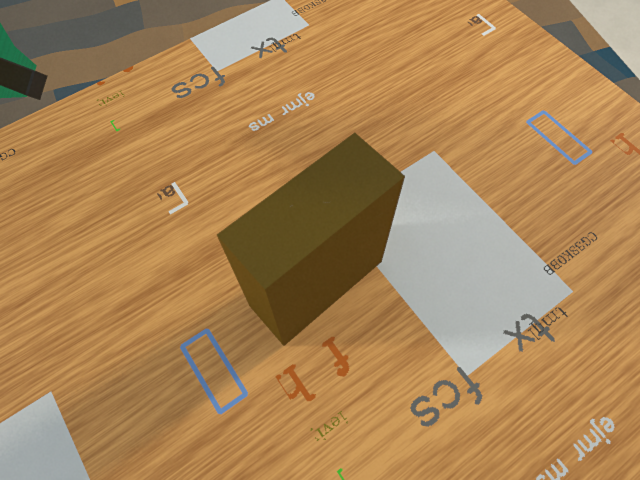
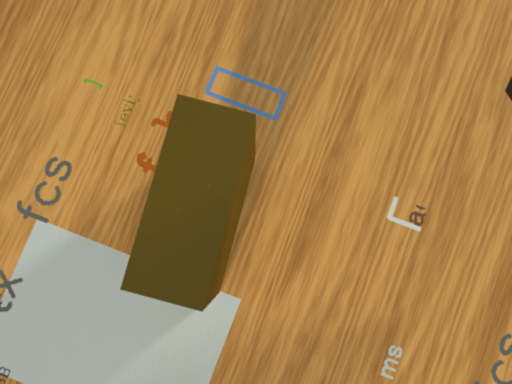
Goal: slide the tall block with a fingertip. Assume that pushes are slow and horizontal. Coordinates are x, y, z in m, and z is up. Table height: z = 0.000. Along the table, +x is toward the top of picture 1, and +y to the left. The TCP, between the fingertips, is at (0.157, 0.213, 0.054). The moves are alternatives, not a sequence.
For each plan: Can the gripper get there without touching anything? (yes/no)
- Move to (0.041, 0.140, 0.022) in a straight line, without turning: yes
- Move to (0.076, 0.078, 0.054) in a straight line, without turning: no
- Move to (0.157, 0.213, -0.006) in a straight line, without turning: no
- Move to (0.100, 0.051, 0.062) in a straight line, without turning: no
